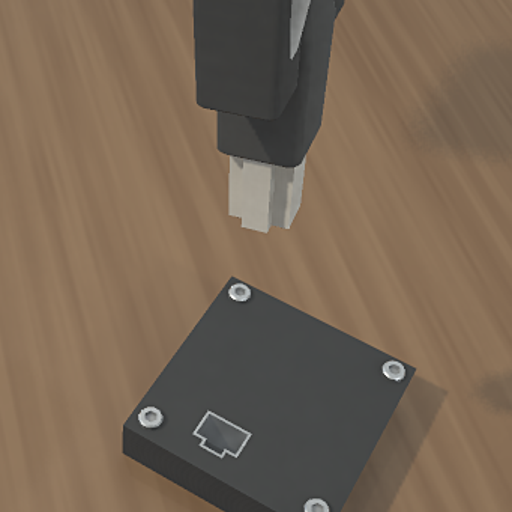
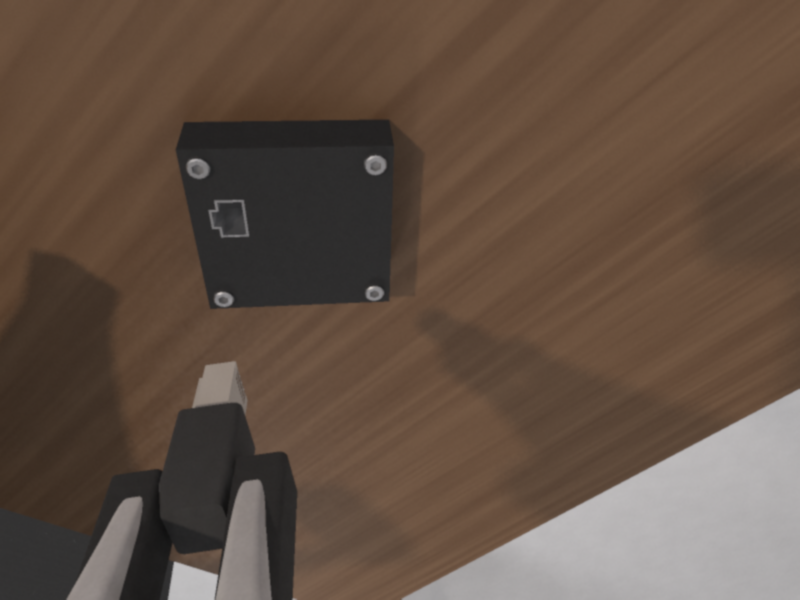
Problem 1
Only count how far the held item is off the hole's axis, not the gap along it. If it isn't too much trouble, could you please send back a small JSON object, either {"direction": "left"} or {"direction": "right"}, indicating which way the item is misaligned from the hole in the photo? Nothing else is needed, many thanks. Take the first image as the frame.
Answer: {"direction": "left"}

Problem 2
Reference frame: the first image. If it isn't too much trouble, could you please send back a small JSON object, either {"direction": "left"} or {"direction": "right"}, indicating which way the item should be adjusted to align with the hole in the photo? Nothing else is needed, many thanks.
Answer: {"direction": "right"}

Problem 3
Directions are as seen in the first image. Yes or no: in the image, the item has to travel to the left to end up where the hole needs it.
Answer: No

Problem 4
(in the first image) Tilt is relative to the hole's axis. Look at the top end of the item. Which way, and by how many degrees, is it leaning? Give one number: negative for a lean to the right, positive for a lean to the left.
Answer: +9°

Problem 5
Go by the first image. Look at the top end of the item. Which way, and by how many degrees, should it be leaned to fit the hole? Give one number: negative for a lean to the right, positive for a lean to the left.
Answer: -9°

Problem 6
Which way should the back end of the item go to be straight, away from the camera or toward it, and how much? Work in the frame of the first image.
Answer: Toward the camera, 2 degrees.

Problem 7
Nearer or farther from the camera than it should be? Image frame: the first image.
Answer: farther

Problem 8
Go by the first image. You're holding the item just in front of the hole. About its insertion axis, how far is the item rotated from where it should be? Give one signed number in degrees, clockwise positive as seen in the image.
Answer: -7°
